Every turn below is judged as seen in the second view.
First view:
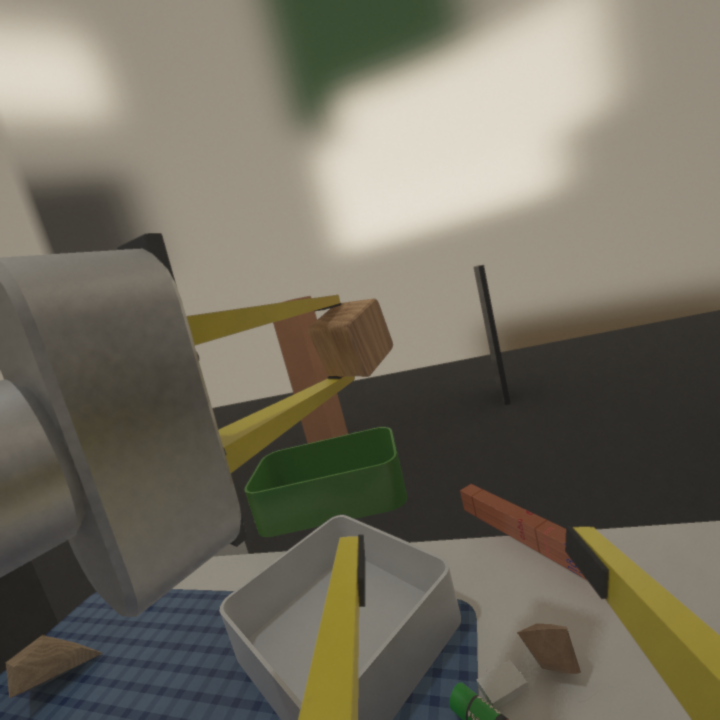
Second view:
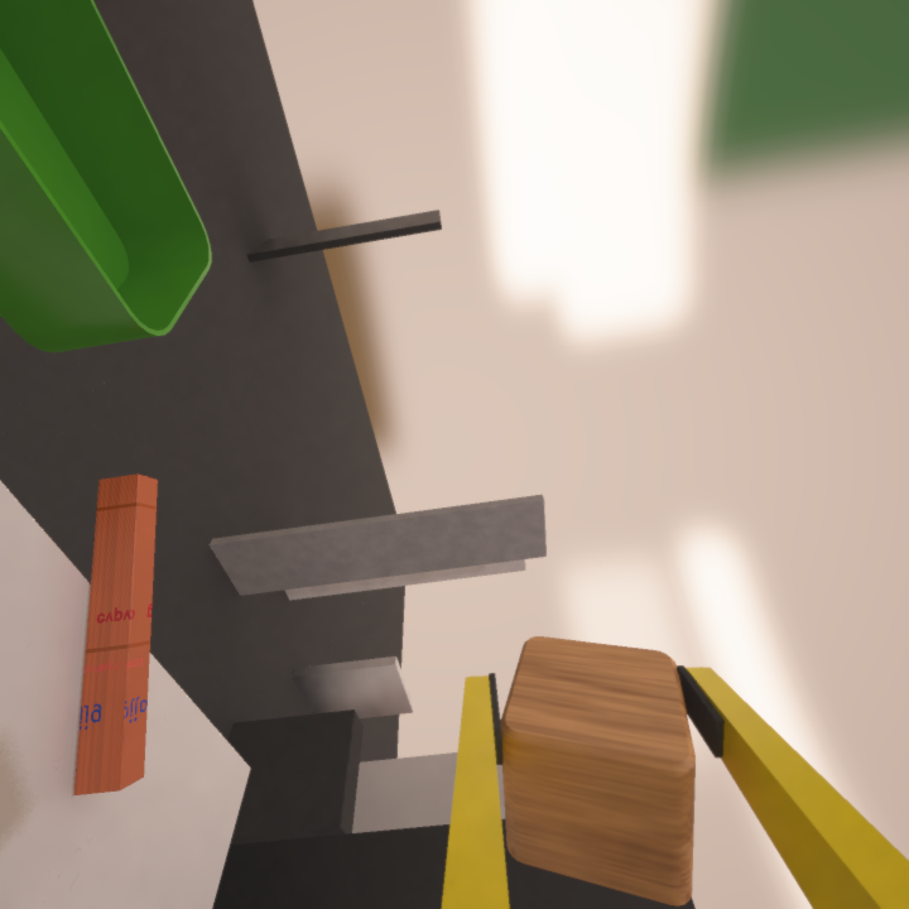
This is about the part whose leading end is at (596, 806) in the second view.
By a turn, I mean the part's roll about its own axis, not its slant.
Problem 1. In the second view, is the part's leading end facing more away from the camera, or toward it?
away
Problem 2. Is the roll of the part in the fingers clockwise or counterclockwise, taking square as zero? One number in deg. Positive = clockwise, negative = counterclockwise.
+17
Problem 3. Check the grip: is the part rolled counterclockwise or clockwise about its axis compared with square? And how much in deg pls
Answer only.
17 degrees clockwise
